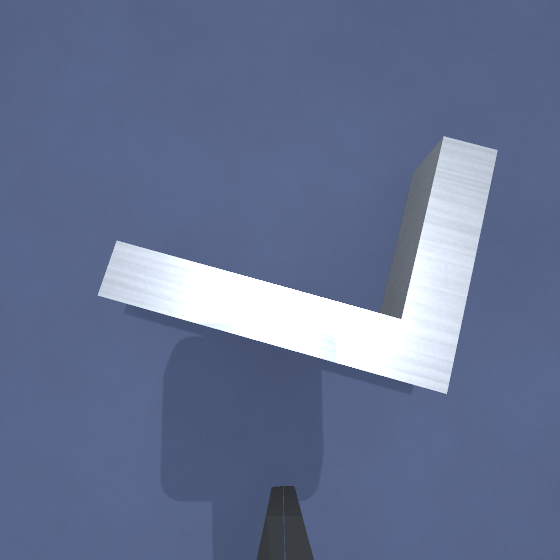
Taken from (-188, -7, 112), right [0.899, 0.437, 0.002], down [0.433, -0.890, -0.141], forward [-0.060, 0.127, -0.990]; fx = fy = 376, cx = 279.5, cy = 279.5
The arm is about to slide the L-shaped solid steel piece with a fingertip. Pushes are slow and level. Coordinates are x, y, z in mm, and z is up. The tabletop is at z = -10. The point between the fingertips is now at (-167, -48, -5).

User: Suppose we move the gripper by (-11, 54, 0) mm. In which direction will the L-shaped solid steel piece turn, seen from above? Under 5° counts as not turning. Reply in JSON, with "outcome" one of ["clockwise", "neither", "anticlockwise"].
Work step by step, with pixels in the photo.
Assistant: The push goes from (283, 491) to (325, 309).
In the photo, it goes mostly up.
The center of mass is at (334, 289). Projected to the push's height, it's at (331, 292).
The push's line passes through the center of mass.
Pushing up, through the center of mass, slides it with almost no turn.
Answer: {"outcome": "neither"}

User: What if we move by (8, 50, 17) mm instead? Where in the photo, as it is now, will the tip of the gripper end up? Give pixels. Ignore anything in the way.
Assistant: (394, 349)
